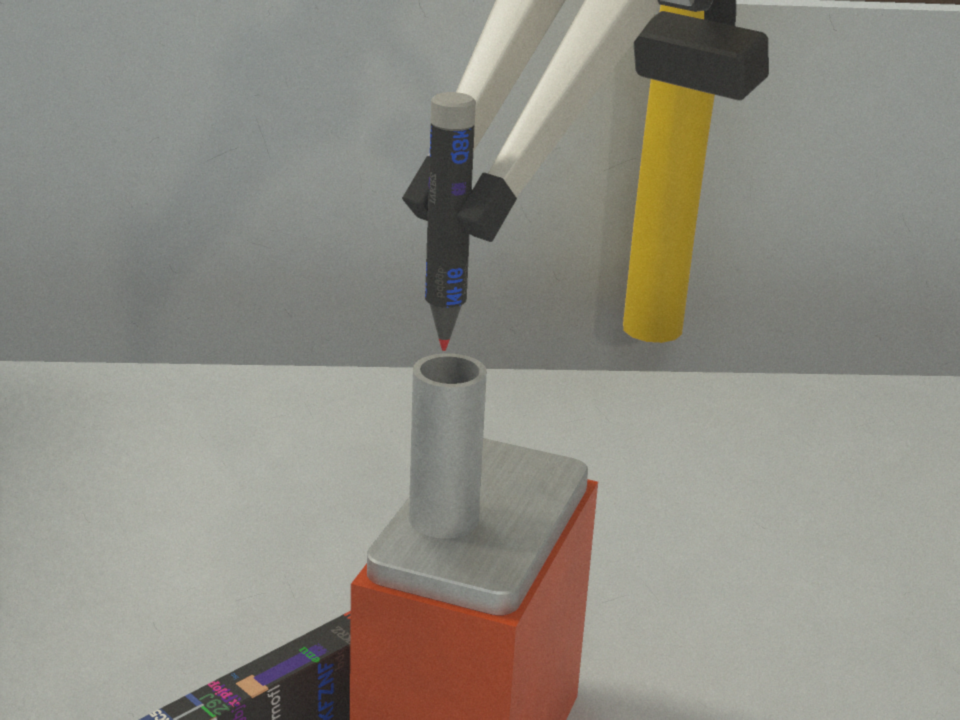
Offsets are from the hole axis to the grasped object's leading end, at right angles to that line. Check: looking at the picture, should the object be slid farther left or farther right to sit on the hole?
Farther right
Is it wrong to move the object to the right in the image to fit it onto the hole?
No
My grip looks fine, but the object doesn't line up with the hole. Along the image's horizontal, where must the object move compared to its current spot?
To the right of it.
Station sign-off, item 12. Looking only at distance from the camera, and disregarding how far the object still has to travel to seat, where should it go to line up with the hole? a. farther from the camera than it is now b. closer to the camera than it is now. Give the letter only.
a
